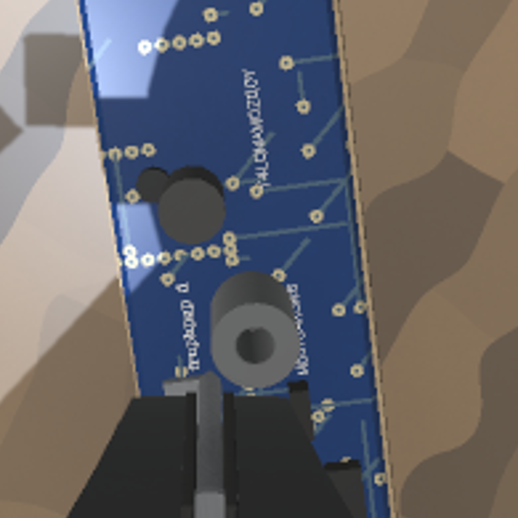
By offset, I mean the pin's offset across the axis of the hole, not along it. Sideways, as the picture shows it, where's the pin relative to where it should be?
Too far left
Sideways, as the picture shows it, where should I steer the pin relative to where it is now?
Further right
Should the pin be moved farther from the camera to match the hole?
No
